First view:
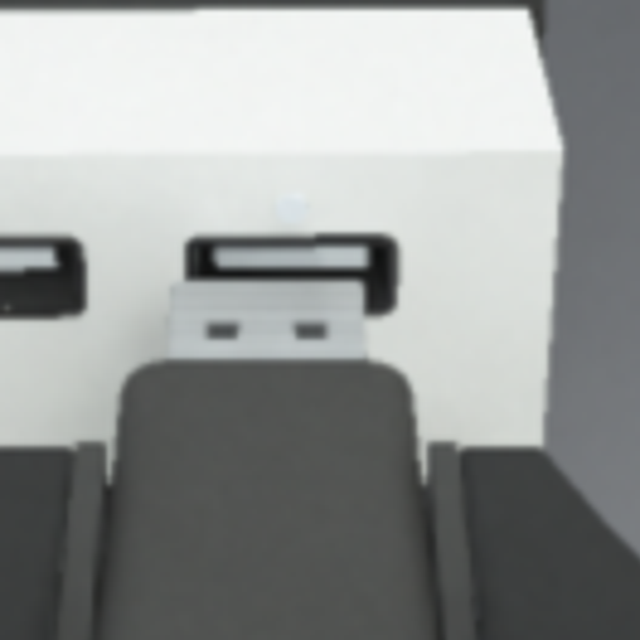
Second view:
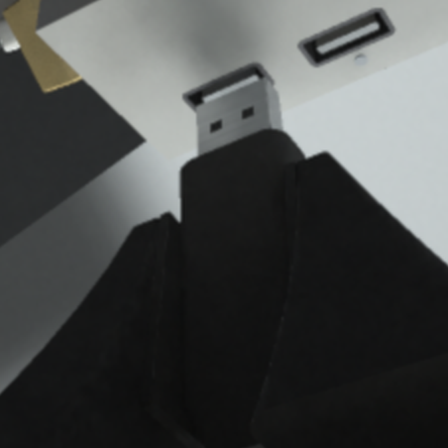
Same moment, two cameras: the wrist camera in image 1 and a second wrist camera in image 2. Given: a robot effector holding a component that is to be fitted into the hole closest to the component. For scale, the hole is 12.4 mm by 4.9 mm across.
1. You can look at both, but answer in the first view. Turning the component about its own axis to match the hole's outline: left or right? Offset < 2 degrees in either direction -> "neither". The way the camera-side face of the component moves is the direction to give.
neither

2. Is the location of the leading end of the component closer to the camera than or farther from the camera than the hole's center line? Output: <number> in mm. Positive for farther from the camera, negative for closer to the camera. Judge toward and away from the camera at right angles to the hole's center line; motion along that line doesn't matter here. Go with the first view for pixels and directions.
0.4

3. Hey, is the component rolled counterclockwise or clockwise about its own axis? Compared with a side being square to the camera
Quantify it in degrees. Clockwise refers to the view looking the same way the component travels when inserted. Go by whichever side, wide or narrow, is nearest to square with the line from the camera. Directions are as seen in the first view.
0 degrees

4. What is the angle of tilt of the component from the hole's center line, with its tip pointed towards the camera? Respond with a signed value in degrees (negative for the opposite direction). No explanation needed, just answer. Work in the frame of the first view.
0
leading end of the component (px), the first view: (266,308)
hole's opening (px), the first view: (291,276)
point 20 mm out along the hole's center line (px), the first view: (295,470)
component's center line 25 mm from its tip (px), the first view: (266,573)
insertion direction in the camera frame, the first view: [0.00, -0.48, 0.88]
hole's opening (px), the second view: (228,90)
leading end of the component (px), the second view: (237,99)
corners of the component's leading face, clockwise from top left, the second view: (195,105), (265,75), (279,93), (210,122)
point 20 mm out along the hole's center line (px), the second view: (235,195)
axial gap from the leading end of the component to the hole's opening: 3.2 mm
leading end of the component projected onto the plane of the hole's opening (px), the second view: (235,84)
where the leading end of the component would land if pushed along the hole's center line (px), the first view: (266,281)
